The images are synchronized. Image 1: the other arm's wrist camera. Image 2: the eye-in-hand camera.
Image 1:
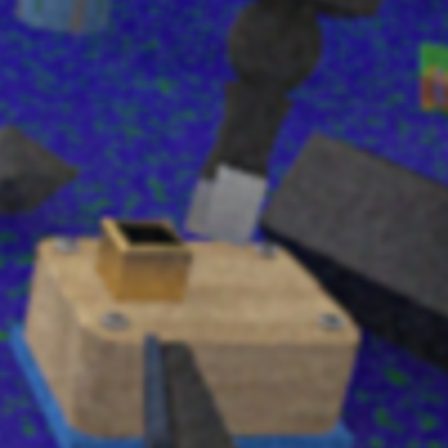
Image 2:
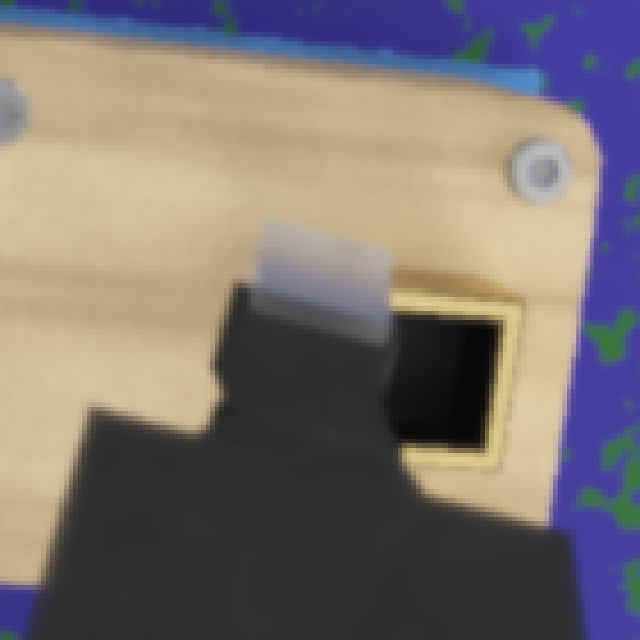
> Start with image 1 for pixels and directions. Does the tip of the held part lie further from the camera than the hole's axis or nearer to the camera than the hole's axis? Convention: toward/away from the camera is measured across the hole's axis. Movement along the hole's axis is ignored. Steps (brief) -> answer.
Image 1: leading end at [215, 238], hole at [148, 233]
Image 2: leading end at [312, 289], hole at [430, 381]
Let g be the gap along the axis, d the offset away from image 1's camera, and s the offset to the right in image 1
s ≈ 12.0 mm
In image 1 it looks 1.4 mm out along the axis: 0.92 g + 0.39 d - 0.01 s = 1.4
In image 2 it looks -0.3 mm across the axis (down is positive): 1.0 d + 0.1 s = -0.3
Solving: g = 2.3 mm, d = -1.5 mm
Final answer: Nearer
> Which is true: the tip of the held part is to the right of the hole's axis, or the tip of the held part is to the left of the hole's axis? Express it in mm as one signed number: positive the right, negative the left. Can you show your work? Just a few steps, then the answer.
Leading end at [215, 238], hole at [148, 233]
Gap along the axis ≈ 2.2 mm
Pushed straight in, it lands at [212, 249]
Its miss has a component of 66.4 px to the right
Scale that way ≈ 5.55 px/mm
Offset = 66.4 / 5.55 = 12.0 mm
Final answer: 12.0
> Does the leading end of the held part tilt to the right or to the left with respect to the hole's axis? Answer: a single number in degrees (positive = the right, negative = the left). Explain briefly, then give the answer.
Leading end at [215, 238]
30 mm back along its center line: [264, 78]
If it were straight, that would be at [248, 80]
The difference has a component of 17.4 px to the right
At about 5.76 px/mm, that's 17.4 / 5.76 = 3.0 mm
Its back end leans asin(3.0 / 30) = 6° that way, so its leading end points to the left
Final answer: -6
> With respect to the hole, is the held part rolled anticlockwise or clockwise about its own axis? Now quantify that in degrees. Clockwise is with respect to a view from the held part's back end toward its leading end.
7° clockwise
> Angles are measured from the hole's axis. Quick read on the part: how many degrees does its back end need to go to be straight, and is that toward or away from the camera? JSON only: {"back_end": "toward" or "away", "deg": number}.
{"back_end": "toward", "deg": 20}
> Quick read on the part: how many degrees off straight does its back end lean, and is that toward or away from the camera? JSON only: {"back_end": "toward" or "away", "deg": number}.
{"back_end": "away", "deg": 20}
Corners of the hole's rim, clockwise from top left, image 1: [113, 221], [165, 222], [183, 246], [130, 245]
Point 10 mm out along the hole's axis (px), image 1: [157, 183]
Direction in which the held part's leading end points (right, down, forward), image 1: [-0.29, 0.96, 0.06]
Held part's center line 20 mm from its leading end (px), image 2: [300, 417]
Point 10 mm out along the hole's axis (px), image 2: [471, 411]
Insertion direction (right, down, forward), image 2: [-0.24, -0.23, 0.94]
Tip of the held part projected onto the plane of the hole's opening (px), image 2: [304, 283]
